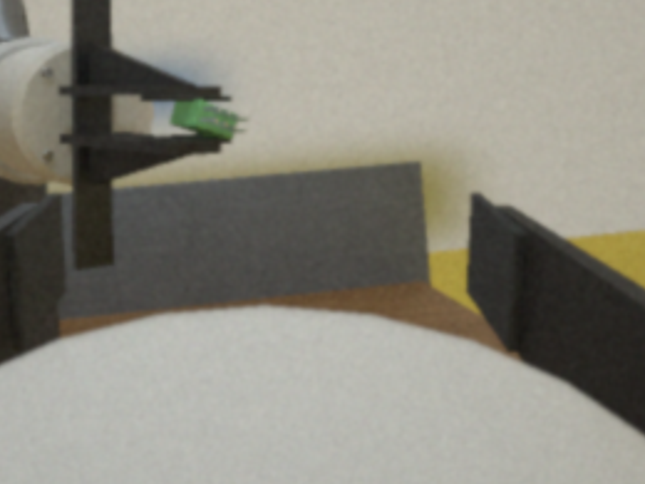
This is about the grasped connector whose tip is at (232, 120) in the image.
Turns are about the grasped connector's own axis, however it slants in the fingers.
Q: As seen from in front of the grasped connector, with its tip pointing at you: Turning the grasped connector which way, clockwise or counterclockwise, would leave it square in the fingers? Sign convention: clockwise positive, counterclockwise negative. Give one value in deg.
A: -18
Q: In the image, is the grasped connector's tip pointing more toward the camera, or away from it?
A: toward
